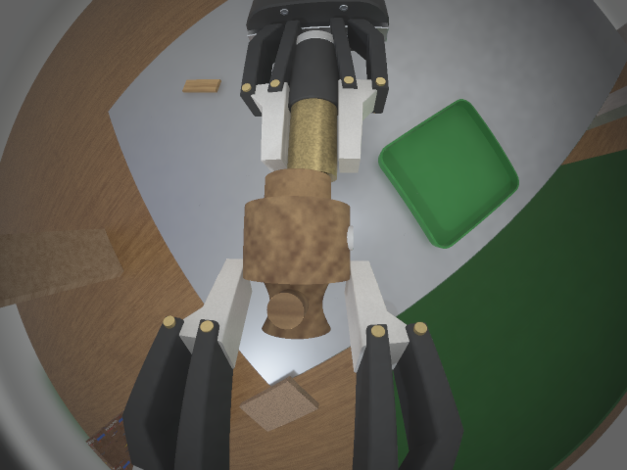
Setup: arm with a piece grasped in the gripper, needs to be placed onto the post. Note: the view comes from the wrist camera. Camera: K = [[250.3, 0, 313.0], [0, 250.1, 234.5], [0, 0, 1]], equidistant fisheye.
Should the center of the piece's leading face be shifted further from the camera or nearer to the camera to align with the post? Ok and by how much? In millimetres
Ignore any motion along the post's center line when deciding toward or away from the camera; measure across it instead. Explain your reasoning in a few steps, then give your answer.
Leading end at [298, 179], post at [311, 178]
Gap along the axis ≈ 1.5 mm
Pushed straight on, it lands at [298, 175]
Its miss has a component of 1.7 px nearer to the camera
Scale that way ≈ 0.59 px/mm
Offset = 1.7 / 0.59 = 2.9 mm
Final answer: 2.9 mm further
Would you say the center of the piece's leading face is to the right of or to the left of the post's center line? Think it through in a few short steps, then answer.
Leading end at [298, 179], post at [311, 178]
Gap along the axis ≈ 1.5 mm
Pushed straight on, it lands at [298, 175]
Its miss has a component of 13.6 px to the left
Scale that way ≈ 2.18 px/mm
Offset = 13.6 / 2.18 = 6.2 mm
Final answer: Left
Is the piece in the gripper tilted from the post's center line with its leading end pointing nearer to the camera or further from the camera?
Further
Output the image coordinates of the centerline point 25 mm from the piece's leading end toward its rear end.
[296, 234]
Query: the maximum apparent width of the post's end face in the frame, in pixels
50
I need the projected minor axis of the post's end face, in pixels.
14
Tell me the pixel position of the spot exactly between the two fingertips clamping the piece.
[297, 277]
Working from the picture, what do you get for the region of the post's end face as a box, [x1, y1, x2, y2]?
[286, 170, 336, 184]
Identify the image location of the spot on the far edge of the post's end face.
[310, 184]
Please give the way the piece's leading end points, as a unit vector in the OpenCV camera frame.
[0.01, -1.00, 0.08]
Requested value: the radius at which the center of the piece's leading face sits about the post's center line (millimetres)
6.9
